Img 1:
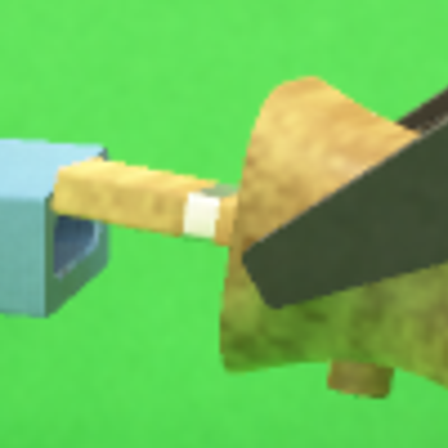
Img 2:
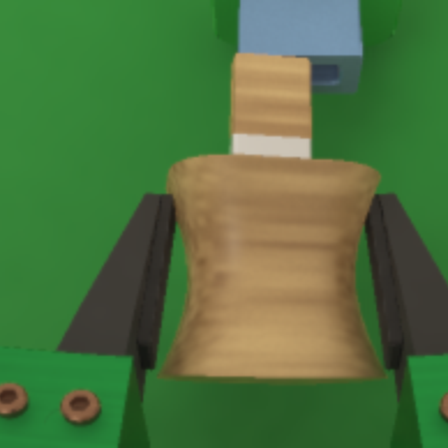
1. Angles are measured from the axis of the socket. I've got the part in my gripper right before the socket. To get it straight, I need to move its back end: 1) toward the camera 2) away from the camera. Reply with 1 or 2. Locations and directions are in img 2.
1
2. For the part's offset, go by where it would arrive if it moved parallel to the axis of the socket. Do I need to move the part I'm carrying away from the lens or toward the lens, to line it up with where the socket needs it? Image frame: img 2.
I need to move it away from the lens.
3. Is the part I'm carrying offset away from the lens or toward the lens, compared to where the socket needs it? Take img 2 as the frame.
It's offset toward the lens.
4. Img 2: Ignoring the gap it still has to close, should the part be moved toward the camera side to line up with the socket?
No
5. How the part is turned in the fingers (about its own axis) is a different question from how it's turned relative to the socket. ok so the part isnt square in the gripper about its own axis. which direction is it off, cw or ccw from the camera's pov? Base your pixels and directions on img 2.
cw
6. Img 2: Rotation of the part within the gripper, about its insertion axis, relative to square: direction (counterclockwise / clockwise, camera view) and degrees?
clockwise, 9.9°
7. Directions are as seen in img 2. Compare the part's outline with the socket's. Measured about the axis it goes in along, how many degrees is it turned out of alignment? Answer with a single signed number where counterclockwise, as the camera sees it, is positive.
-9.9 degrees
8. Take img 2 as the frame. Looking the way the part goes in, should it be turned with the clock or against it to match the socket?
Against it
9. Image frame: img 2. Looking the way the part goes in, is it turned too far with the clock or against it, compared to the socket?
With it
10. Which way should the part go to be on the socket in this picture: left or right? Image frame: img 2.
right
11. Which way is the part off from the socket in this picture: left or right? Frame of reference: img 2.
left
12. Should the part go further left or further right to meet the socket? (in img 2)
right
